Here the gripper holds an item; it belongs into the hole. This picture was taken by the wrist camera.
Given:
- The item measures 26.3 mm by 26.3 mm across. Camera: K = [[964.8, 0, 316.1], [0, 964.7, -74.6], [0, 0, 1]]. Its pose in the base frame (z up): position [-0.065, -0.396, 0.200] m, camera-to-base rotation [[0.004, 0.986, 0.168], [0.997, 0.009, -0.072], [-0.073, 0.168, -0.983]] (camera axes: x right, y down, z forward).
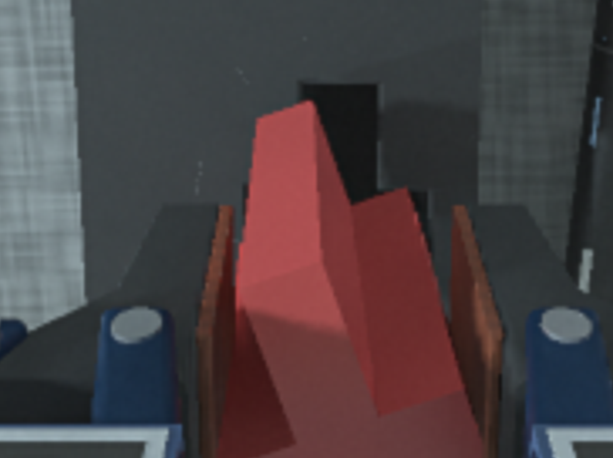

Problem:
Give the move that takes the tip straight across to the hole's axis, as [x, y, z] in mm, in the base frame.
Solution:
[1.8, 3.6, 0.0]
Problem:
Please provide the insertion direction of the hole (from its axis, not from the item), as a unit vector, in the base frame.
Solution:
[0.00, 0.00, -1.00]
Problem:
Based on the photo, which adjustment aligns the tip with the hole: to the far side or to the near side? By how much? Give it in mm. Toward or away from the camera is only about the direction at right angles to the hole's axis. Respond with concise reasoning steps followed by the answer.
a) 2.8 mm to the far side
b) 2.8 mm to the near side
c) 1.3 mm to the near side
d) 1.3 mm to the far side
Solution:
Tip at (313, 189), hole at (340, 175)
Gap along the axis ≈ 9.3 mm
Pushed straight in, it lands at (318, 164)
Its miss has a component of 7.7 px to the near side
Scale that way ≈ 5.92 px/mm
Offset = 7.7 / 5.92 = 1.3 mm
So: d
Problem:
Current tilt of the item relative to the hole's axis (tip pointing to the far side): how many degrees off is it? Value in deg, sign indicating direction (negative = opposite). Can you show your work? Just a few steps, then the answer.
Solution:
If it were straight, the item would be seen about 25° from end-on
It's seen about 23° from end-on
Its tail end leans 25 - 23 = 2° to the near side, so its tip points to the far side
So: 2
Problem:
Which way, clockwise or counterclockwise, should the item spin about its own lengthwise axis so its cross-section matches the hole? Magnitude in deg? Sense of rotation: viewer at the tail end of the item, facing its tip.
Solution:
19° clockwise
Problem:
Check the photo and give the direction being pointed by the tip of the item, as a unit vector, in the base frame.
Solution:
[0.03, -0.10, -0.99]
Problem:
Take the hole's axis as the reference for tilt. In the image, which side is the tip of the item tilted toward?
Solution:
Left
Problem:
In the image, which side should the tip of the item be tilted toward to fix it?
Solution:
Right
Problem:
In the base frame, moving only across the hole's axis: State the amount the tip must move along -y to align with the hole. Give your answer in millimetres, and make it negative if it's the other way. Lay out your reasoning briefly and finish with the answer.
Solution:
Move right ≈ 3.8 mm, along [0.13, 0.99, 0.00]
Move to the far side ≈ 1.3 mm, along [0.99, -0.13, 0.00]
y: 3.8 × 0.99 + 1.3 × -0.13 = 3.6 mm
So: -3.6
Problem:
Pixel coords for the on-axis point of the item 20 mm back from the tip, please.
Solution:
(316, 252)
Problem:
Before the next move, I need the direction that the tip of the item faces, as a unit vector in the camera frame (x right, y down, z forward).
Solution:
[-0.02, -0.14, 0.99]
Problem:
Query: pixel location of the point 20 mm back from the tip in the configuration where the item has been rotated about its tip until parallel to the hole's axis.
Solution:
(302, 257)
